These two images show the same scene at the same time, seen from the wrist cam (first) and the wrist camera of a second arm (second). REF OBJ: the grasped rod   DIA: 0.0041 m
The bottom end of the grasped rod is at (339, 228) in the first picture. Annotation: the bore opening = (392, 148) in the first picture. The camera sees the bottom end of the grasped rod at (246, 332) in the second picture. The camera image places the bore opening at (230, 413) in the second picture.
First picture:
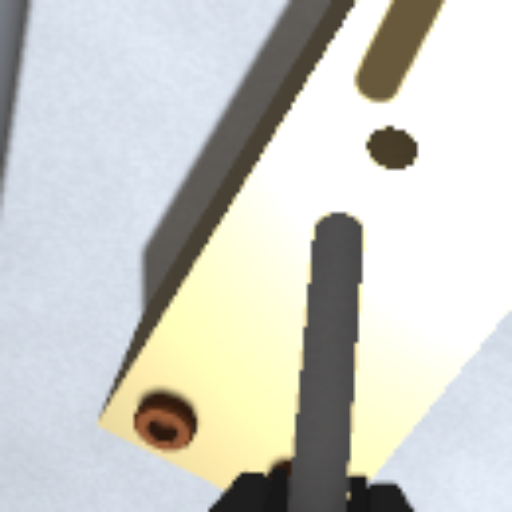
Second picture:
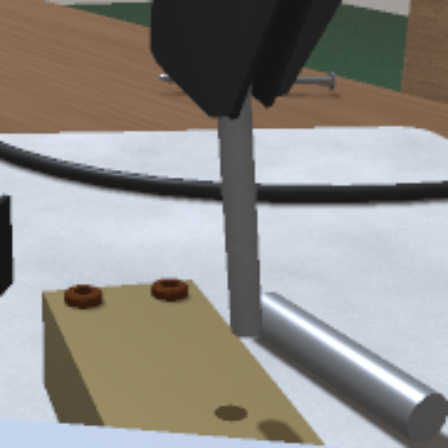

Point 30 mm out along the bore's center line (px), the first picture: (311, 395)
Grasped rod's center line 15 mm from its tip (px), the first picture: (329, 356)
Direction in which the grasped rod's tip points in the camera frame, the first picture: [0.09, -0.73, 0.68]
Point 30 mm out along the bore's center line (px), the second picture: (244, 192)
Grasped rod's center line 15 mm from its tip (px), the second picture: (240, 226)
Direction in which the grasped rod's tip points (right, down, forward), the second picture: [0.03, 0.89, 0.46]
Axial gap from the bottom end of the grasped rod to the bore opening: 11.0 mm
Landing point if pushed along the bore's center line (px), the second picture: (242, 408)
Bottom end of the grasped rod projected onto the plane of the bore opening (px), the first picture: (367, 145)

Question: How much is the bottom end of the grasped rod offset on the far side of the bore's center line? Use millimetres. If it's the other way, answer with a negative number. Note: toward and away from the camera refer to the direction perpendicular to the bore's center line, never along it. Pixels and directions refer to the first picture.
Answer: 0.5

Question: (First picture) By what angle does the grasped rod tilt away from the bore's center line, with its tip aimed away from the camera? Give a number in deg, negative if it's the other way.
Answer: 2.8

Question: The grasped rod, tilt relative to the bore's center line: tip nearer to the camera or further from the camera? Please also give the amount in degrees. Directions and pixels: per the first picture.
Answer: 2.8° further

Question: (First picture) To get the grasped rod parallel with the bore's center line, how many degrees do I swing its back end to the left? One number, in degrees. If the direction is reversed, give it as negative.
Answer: 9.0
